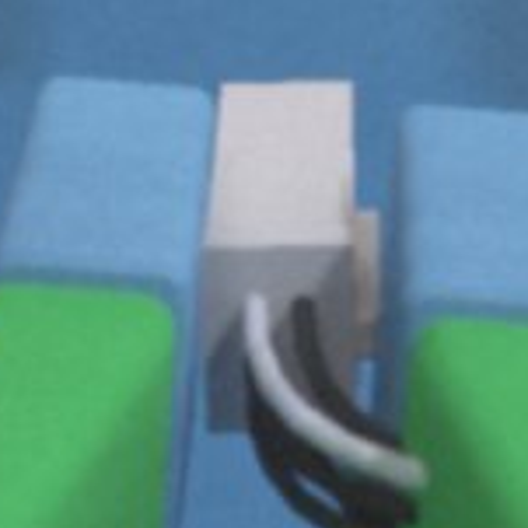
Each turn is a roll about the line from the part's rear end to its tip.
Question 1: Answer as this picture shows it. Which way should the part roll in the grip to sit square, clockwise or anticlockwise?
Clockwise
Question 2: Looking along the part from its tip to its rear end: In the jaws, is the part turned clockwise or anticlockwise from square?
Clockwise
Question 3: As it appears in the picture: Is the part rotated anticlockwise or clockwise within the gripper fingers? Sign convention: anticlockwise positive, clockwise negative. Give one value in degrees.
6
